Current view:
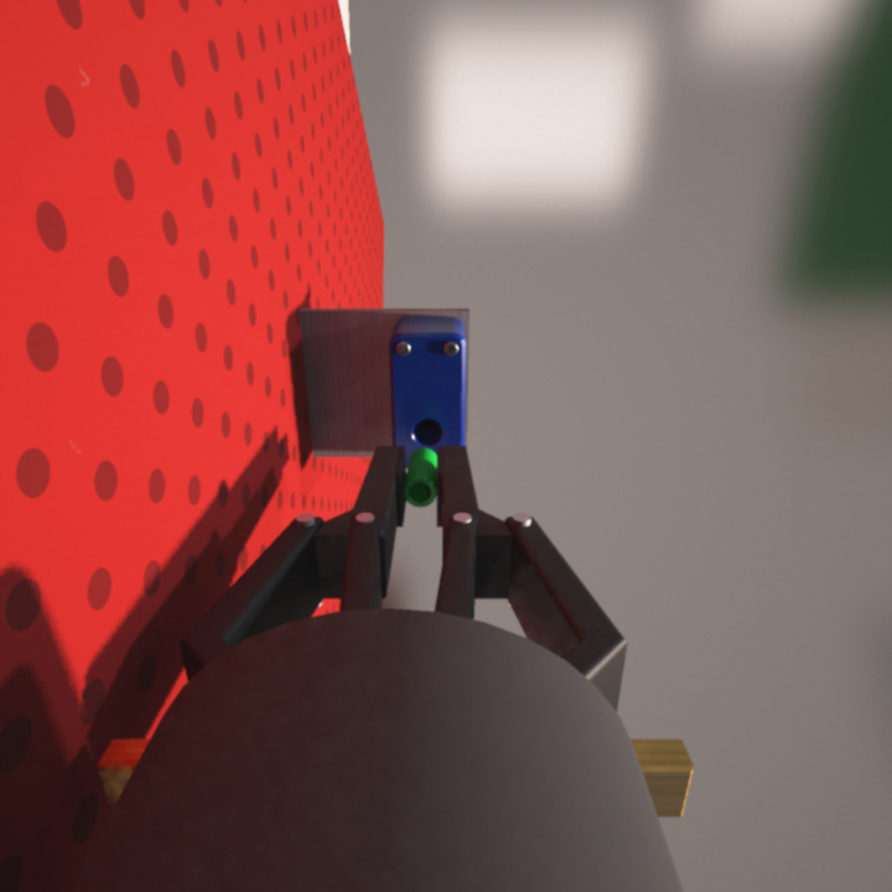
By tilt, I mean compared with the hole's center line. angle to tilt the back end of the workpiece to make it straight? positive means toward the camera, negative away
-2°
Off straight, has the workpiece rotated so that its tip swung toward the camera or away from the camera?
Away from the camera
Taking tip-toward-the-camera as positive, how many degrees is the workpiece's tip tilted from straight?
-2 degrees
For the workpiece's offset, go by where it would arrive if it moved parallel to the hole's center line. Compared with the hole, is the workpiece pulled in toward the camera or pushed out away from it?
Pushed out
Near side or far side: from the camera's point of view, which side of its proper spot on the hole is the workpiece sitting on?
Far side
